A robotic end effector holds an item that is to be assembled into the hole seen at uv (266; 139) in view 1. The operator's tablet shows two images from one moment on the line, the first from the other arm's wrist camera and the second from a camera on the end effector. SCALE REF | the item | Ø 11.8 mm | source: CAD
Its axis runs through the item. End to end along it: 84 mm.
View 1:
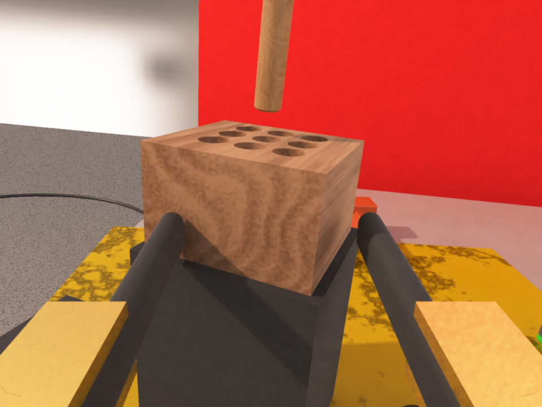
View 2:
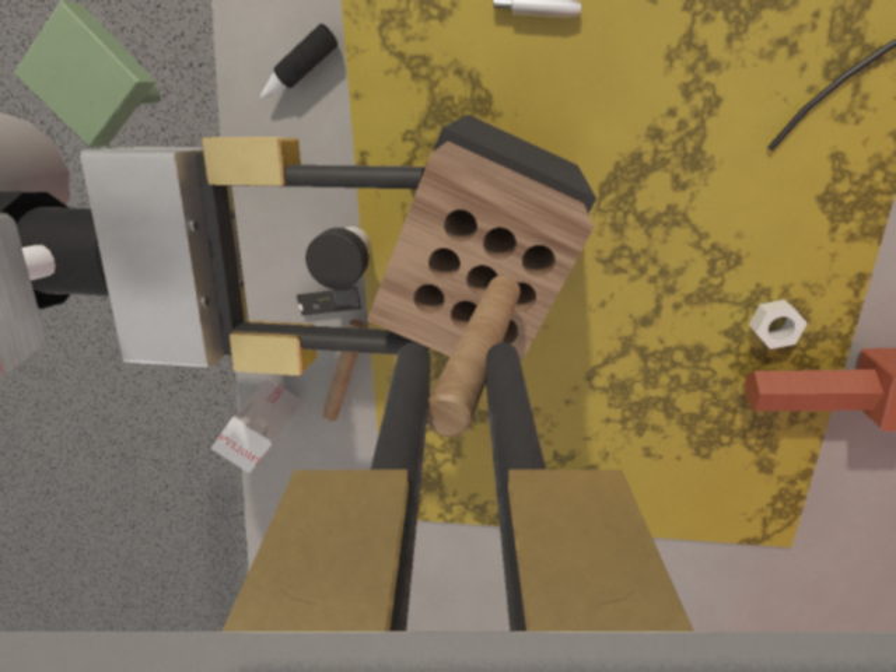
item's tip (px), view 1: [267, 109]
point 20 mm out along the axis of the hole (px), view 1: [269, 89]
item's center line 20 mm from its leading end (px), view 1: [272, 60]
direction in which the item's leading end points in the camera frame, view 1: [-0.10, 0.88, 0.46]
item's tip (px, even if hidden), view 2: [504, 289]
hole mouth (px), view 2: [482, 280]
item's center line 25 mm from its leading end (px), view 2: [491, 317]
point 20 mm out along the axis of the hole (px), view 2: [478, 298]
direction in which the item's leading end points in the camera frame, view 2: [0.24, -0.42, 0.87]
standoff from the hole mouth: 11.1 mm
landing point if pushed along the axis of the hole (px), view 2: [505, 280]
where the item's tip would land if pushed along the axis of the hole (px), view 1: [265, 135]

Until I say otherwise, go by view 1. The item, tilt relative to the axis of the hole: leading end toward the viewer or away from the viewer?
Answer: away

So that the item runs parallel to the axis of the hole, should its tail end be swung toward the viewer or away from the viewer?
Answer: away

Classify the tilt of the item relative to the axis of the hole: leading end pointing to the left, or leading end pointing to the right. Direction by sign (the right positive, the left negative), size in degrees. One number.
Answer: -2.0

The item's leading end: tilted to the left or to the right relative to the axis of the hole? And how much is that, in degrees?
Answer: 2.0° left

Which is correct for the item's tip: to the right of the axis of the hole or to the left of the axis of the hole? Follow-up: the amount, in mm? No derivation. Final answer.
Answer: 0.5 mm left

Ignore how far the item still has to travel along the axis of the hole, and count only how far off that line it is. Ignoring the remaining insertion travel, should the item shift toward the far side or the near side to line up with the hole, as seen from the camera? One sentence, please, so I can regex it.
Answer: It should shift toward the near side.
